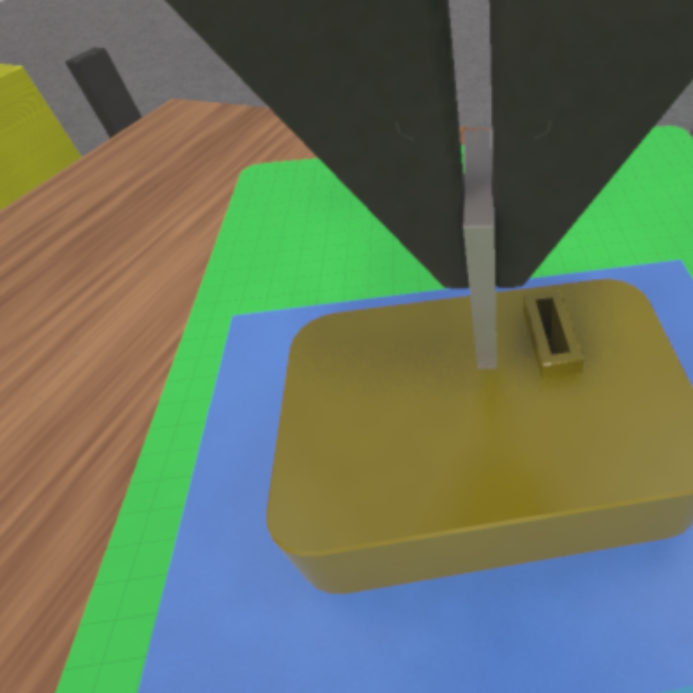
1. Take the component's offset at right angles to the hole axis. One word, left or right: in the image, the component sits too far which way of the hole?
left

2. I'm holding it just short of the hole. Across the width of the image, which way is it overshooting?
To the left.

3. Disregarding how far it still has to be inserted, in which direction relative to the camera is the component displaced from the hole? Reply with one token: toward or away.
toward

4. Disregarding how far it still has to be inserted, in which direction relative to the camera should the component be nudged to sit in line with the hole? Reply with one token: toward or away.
away

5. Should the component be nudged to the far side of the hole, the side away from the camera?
Yes

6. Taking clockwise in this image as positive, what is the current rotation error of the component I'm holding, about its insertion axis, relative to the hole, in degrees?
+7.8°

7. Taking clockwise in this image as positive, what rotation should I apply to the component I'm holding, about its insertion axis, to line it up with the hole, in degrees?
-7.8°

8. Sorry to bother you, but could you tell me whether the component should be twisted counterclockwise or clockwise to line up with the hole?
Counterclockwise

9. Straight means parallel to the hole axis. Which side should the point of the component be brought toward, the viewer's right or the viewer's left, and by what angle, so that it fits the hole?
The viewer's right, 2.0°

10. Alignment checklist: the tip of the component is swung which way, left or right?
left

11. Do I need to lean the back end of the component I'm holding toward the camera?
No.

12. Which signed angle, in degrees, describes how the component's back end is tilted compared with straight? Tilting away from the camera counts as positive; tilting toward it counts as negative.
-16.2°
